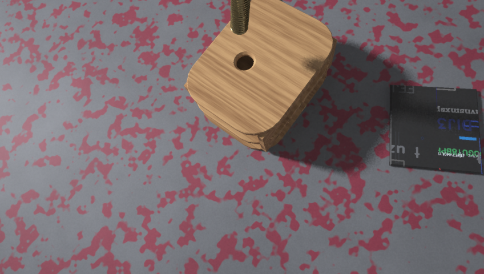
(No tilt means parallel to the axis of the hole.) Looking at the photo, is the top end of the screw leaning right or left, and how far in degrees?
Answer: Right, 10°
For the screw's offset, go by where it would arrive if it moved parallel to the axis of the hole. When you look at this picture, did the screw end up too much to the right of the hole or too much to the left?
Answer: right
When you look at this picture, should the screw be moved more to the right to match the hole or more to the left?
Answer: left
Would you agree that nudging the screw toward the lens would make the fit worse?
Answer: No
